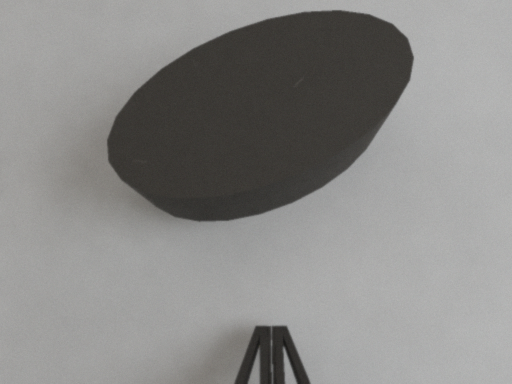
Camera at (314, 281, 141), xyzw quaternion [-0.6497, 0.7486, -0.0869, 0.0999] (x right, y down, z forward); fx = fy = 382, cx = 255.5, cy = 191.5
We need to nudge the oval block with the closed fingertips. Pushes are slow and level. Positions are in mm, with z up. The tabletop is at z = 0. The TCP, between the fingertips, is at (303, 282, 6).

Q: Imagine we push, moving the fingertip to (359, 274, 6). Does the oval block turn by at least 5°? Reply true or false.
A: false

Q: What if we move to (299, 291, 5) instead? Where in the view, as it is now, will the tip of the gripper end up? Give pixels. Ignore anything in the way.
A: (245, 344)

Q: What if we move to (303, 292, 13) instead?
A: (239, 335)

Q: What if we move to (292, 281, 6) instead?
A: (280, 364)
